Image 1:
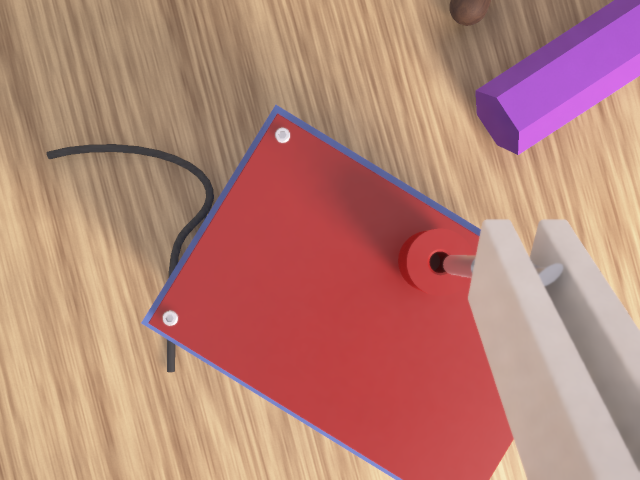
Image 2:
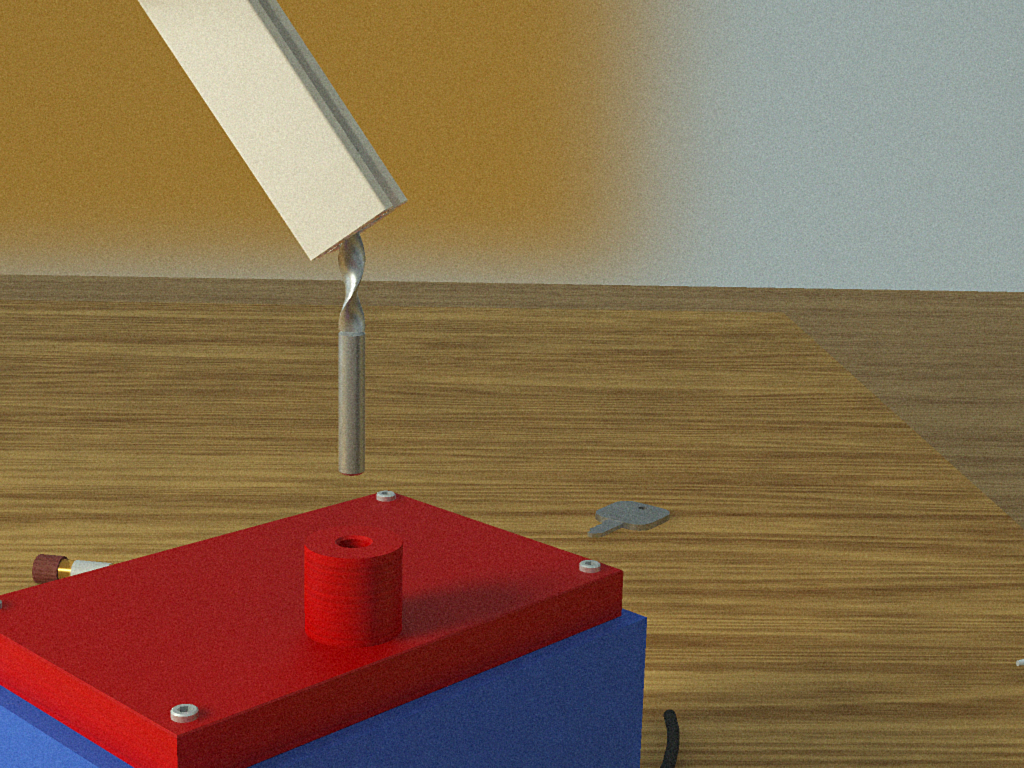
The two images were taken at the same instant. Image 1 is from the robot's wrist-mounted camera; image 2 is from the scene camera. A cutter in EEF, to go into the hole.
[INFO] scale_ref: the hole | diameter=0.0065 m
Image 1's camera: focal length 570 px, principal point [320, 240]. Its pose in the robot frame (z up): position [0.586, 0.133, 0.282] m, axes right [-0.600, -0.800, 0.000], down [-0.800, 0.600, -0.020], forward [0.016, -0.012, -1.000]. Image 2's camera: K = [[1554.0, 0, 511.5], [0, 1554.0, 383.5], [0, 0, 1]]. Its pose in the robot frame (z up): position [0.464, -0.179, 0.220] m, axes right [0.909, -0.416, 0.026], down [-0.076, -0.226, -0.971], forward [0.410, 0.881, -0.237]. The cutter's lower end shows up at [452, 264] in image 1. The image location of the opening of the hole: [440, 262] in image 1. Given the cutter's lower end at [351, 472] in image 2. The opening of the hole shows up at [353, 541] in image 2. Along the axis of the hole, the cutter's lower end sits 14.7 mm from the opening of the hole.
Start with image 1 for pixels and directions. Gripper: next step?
It's lined up and straight, so guide it straight in.

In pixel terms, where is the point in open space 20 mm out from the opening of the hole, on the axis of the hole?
[456, 263]

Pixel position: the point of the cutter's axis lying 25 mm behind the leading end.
[478, 267]

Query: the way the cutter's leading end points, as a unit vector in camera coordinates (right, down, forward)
[0.00, 0.02, 1.00]

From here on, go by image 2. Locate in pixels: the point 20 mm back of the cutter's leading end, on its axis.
[351, 376]

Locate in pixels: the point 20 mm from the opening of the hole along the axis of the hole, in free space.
[353, 447]

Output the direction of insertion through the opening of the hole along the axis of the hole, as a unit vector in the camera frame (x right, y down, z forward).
[-0.03, 0.97, 0.24]

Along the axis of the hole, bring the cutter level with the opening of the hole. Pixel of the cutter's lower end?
[351, 541]

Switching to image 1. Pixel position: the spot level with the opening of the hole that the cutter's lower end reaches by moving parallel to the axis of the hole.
[441, 263]

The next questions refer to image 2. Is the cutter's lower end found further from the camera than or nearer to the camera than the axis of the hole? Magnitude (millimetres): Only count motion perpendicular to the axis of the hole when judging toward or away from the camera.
0 mm
